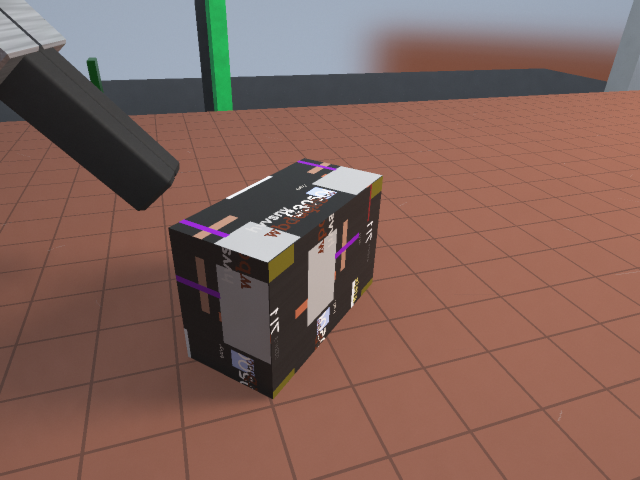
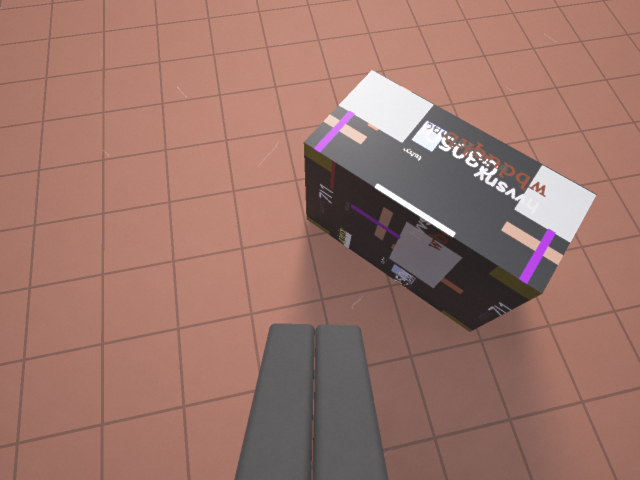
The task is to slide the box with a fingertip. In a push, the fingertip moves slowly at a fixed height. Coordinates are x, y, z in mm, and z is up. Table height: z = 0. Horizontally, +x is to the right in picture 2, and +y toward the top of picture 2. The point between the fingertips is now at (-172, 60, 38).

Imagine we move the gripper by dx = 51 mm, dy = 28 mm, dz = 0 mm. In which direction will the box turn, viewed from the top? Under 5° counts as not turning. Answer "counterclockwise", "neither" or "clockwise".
counterclockwise

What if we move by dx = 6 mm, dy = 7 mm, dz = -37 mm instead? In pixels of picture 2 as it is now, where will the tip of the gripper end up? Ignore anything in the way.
(333, 345)

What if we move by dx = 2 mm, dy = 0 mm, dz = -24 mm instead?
(322, 364)
